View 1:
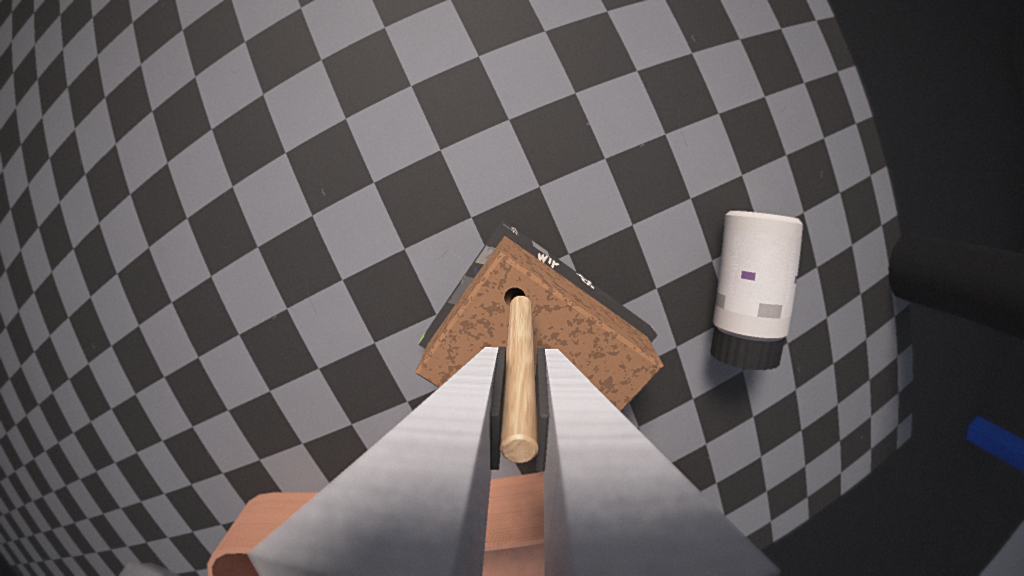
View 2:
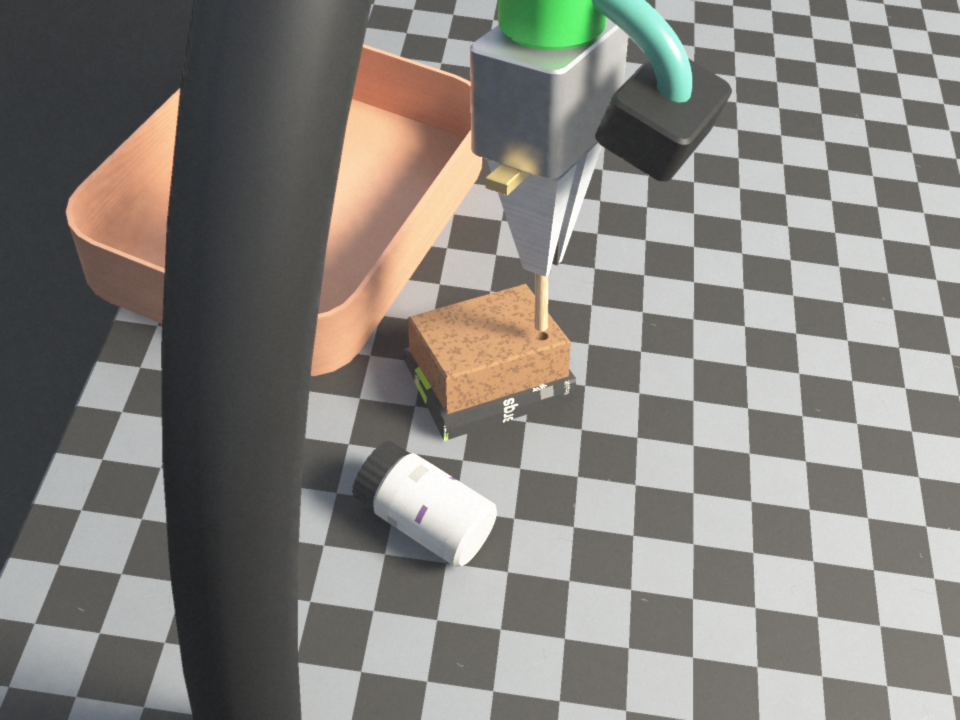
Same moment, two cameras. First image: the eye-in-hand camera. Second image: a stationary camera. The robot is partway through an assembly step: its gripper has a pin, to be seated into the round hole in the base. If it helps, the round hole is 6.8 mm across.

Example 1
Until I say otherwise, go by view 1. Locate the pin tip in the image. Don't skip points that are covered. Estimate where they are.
[521, 305]

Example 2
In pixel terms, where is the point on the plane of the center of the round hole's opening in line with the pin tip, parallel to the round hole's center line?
[521, 297]

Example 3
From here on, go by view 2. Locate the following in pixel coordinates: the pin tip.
[540, 327]

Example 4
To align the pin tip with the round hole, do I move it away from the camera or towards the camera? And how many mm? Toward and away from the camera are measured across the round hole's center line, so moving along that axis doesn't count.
away, 1.9 mm

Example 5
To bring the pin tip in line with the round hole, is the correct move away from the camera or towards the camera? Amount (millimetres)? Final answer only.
away, 1.9 mm

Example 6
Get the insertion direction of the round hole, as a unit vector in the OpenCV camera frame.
[0.01, 0.74, 0.67]

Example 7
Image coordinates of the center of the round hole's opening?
[542, 336]

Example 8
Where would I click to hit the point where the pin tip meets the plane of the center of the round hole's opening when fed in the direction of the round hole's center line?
[540, 338]

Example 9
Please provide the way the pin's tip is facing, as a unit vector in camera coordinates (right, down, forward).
[0.03, 0.74, 0.67]

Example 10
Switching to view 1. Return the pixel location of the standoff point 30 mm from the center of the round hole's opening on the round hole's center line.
[511, 338]

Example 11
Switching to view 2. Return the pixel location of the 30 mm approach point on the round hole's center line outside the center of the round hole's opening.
[544, 290]

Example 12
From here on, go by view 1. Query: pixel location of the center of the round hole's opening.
[514, 297]

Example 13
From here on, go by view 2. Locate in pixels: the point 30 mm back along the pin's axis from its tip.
[541, 281]

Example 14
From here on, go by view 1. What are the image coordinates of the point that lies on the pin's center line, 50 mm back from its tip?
[519, 400]
